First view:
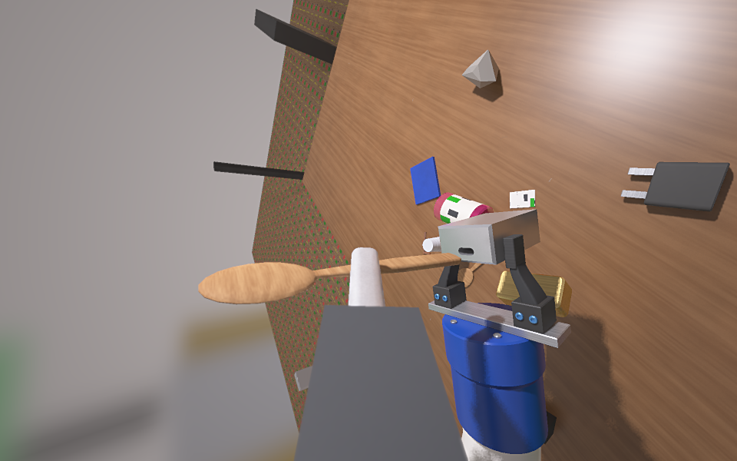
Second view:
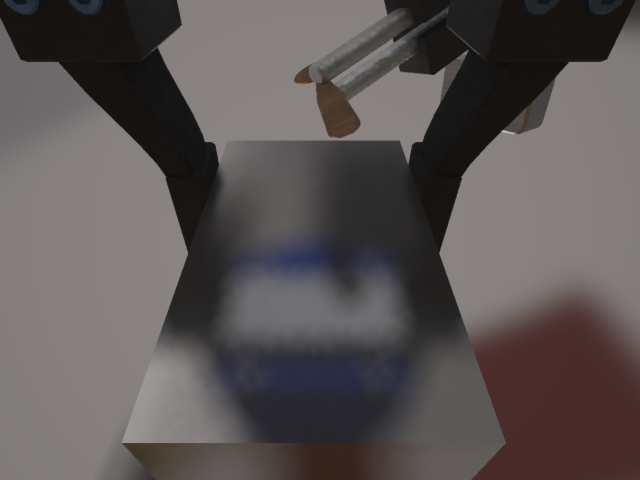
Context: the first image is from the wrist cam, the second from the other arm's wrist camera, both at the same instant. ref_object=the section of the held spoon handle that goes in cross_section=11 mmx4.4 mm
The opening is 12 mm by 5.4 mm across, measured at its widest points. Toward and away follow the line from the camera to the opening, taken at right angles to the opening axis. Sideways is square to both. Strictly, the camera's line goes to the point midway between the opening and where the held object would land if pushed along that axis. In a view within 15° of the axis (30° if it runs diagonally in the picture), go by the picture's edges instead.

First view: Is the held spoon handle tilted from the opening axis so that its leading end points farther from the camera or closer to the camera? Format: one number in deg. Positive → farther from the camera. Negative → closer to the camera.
0
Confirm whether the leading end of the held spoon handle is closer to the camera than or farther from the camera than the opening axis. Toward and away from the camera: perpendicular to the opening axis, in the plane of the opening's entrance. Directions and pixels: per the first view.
closer
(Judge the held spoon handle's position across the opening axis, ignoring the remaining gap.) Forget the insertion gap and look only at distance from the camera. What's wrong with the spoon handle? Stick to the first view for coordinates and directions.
Too close to the camera.
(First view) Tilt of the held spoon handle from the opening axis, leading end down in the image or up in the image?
down
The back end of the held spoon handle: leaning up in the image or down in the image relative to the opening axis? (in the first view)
up
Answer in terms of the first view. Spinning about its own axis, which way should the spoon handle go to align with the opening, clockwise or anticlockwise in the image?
It should go anticlockwise.
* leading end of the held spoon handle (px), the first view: (457, 258)
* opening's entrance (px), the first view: (465, 251)
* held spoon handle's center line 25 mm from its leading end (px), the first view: (427, 261)
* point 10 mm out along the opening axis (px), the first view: (457, 254)
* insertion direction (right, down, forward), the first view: [0.80, -0.19, 0.57]
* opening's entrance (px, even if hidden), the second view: (319, 165)
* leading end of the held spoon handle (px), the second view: (345, 131)
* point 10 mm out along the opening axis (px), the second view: (318, 146)
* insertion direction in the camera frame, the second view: [0.00, 0.68, -0.74]
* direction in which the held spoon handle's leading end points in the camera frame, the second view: [0.07, 0.54, -0.84]
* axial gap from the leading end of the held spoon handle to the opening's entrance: 22 mm
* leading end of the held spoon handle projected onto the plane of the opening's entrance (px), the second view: (351, 170)
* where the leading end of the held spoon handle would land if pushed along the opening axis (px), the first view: (477, 249)
